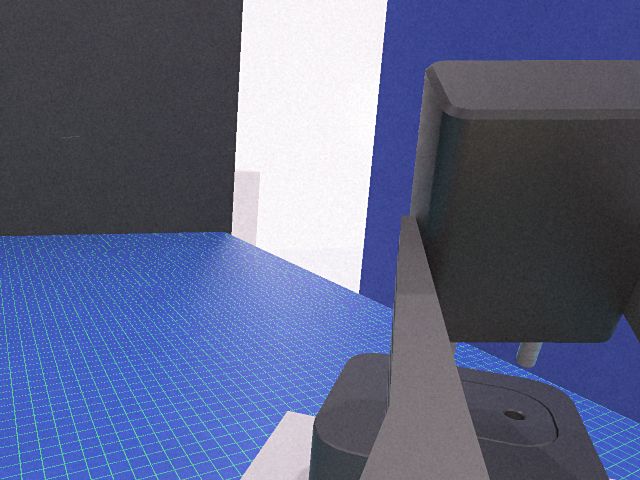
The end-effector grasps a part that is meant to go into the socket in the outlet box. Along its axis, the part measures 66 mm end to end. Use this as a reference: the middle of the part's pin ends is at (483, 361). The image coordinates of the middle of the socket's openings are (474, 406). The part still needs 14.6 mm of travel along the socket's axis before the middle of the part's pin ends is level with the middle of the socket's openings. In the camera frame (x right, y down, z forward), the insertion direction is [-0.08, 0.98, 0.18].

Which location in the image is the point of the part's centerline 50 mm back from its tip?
(535, 171)

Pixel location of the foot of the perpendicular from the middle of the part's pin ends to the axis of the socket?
(482, 351)

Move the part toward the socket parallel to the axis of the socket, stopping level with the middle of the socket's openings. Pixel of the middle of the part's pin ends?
(475, 419)

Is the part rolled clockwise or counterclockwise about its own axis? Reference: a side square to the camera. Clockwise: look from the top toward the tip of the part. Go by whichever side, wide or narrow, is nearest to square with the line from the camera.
Counterclockwise

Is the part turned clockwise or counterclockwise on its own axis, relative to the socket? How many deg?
Counterclockwise, 15°

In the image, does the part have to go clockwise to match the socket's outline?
Yes.

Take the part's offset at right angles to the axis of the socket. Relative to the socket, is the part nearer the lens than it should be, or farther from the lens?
Nearer

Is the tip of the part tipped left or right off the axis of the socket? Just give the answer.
Left

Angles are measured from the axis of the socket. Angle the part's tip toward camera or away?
toward

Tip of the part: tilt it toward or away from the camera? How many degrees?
Toward, 27°

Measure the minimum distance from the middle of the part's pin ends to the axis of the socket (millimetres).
7 mm
